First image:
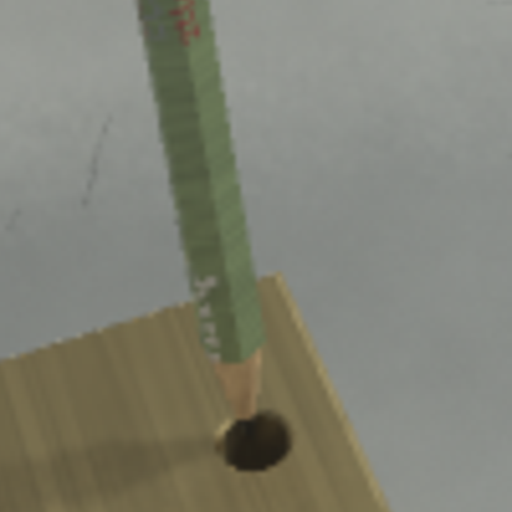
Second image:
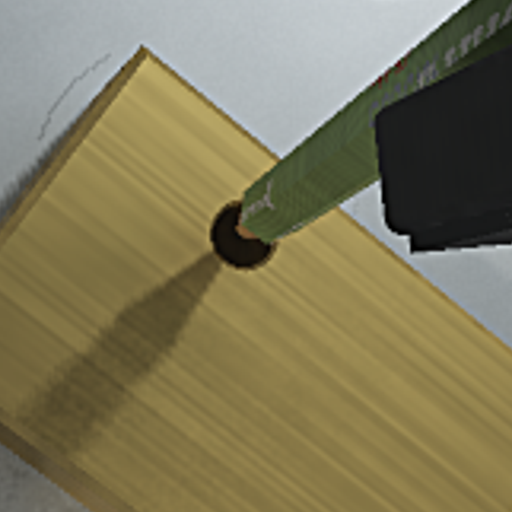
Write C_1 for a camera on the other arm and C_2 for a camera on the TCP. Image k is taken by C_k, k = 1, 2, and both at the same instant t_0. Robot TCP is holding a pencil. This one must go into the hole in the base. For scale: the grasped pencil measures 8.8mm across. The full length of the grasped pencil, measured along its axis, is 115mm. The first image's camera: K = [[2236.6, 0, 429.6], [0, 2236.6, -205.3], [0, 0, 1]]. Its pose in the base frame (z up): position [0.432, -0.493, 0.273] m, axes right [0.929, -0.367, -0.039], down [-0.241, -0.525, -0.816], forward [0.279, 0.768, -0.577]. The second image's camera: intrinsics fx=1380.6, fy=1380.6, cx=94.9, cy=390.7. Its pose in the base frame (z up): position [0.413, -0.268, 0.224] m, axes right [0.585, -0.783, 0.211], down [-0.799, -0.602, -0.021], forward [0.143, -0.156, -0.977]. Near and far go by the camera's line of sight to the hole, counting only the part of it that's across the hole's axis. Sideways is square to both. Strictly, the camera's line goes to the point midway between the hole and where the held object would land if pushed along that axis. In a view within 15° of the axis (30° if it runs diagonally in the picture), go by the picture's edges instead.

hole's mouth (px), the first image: (254, 440)
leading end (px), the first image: (249, 435)
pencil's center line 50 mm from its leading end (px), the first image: (197, 143)
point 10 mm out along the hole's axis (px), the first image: (248, 390)
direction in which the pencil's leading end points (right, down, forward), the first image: [0.09, 0.85, 0.51]
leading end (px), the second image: (239, 234)
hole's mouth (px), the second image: (244, 235)
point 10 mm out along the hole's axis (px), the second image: (267, 225)
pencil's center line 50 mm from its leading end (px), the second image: (347, 155)
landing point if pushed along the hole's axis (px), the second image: (238, 234)
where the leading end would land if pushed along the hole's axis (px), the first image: (250, 436)
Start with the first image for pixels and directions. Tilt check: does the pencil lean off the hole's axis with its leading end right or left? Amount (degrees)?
right, 2°
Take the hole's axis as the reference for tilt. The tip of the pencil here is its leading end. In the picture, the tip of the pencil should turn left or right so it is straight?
left
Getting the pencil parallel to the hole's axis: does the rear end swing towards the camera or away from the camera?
towards
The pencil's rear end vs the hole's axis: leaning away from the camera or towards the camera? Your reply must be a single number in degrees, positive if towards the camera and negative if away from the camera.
-5
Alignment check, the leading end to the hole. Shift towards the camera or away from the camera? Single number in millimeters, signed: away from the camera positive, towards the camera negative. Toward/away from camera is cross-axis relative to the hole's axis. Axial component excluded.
-0.7
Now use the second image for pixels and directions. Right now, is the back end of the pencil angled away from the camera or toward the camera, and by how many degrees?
Toward the camera, 3 degrees
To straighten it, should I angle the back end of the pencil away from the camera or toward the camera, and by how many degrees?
Away from the camera, 3 degrees
